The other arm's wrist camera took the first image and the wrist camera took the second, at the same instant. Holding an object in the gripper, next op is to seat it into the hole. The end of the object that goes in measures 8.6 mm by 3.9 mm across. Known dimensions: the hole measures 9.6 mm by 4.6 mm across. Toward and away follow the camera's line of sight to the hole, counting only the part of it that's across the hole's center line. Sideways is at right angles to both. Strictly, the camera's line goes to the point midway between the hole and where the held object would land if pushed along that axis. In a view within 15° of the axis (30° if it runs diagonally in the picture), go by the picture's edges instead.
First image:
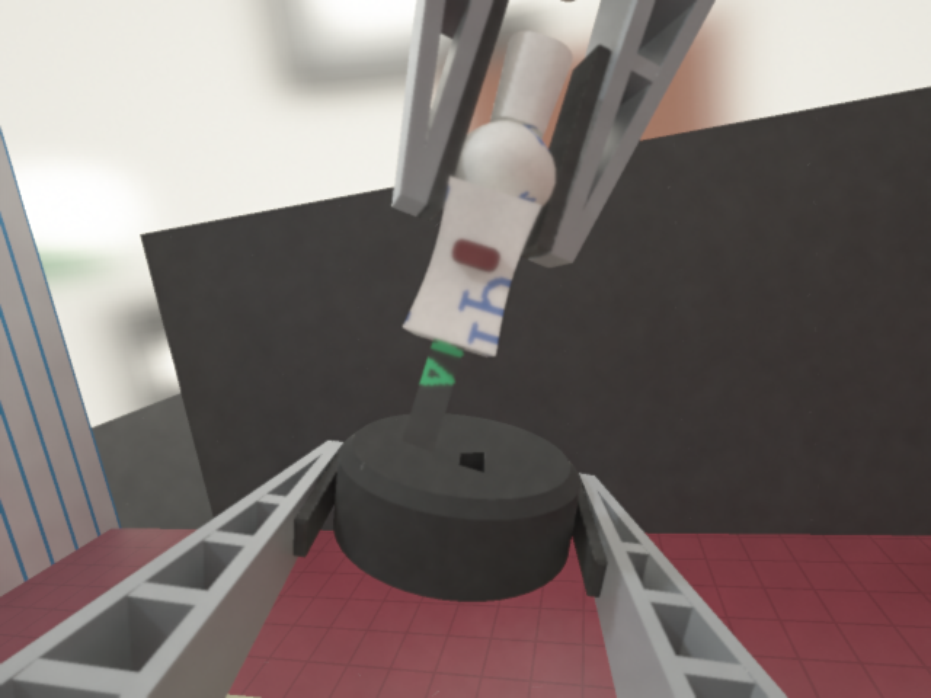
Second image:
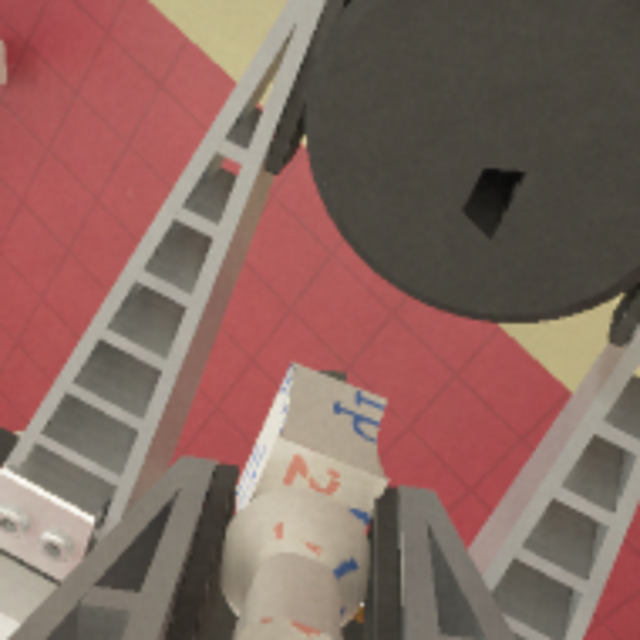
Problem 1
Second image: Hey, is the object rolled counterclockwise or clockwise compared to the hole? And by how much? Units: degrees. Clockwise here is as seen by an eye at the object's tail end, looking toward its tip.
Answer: 1° counterclockwise
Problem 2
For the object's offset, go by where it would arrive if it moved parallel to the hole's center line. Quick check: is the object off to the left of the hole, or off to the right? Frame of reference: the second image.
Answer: It's off to the left.
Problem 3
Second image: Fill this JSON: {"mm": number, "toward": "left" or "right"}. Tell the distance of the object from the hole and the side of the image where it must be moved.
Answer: {"mm": 7.0, "toward": "right"}
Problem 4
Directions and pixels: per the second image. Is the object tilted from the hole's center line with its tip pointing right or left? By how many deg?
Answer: 10° left
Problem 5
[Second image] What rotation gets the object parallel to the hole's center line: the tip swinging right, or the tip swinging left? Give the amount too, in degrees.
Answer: 10° right
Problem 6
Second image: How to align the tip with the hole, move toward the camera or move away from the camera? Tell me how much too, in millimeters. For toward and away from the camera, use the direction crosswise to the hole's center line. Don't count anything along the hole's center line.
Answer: 26.7 mm toward
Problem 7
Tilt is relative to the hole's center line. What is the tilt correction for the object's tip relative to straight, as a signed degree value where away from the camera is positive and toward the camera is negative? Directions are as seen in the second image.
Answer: -12°
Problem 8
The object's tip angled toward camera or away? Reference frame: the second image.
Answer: away
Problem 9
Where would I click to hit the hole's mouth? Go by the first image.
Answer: (472, 460)
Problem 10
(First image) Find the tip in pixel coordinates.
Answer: (419, 441)
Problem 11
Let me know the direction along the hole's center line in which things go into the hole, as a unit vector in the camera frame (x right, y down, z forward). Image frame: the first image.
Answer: [-0.12, 0.98, 0.17]
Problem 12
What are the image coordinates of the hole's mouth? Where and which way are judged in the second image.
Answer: (490, 198)
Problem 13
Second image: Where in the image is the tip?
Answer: (317, 395)
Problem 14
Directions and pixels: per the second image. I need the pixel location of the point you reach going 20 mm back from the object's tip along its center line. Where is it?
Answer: (306, 478)
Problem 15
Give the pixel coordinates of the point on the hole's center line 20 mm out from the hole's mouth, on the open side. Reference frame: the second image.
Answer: (459, 267)
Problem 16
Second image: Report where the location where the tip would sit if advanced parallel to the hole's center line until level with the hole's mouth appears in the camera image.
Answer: (345, 347)
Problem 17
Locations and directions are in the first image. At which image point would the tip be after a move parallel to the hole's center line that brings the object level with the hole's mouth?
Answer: (409, 532)
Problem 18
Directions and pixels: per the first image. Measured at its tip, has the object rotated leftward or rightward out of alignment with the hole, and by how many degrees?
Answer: Leftward, 10°
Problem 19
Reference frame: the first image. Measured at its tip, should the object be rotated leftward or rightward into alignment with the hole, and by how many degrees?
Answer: Rightward, 10°
